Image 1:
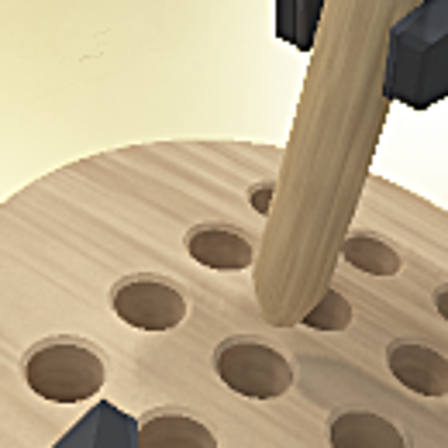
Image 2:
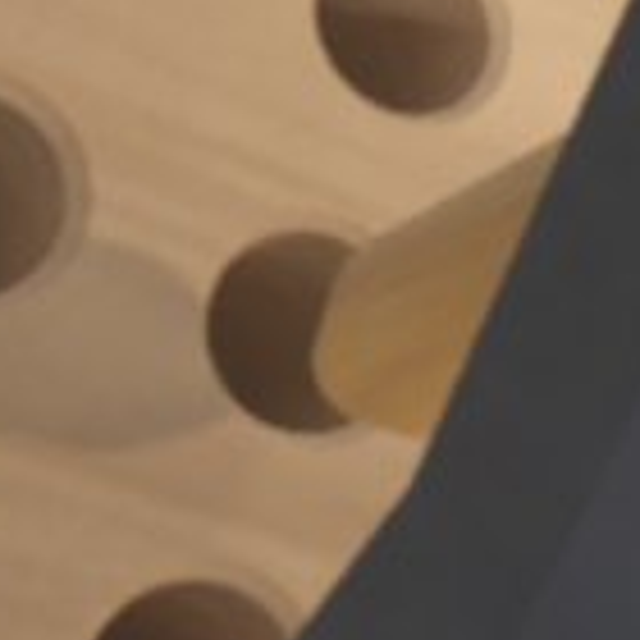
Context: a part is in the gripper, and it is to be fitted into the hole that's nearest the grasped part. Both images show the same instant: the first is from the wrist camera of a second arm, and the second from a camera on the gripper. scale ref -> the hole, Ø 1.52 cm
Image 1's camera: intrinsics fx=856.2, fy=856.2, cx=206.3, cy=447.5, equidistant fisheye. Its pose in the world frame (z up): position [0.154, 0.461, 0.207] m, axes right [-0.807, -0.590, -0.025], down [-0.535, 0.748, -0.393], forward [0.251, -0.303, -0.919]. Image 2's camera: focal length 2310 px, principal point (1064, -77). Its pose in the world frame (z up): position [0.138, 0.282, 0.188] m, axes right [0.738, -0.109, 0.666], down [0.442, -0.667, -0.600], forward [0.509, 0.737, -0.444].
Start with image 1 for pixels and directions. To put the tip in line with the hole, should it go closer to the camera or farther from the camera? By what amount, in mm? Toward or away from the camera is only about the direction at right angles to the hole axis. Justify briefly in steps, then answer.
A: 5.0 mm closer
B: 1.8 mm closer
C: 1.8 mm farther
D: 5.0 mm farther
Image 1: tip at (279, 313), hole at (256, 365)
Image 2: tip at (368, 362), hole at (314, 326)
Let g be the gap along the axis, d the offset away from image 1's camera, and s the offset to the right in image 1
s ≈ 1.3 mm
In image 1 it looks 10.8 mm out along the axis: 0.72 g + 0.7 d = 10.8
In image 2 it looks 3.9 mm across the axis (down is positive): 0.89 d - 0.45 s = 3.9
Solving: g = 10.1 mm, d = 5.0 mm
=> A
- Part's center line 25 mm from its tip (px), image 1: (311, 210)
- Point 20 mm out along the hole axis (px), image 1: (279, 290)
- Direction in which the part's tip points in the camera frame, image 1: [-0.17, 0.61, 0.77]
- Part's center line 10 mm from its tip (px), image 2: (438, 327)
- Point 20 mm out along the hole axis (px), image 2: (449, 255)
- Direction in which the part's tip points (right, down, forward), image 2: [-0.67, 0.35, 0.66]
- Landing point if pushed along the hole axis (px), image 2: (300, 394)
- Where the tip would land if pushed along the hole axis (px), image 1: (267, 351)
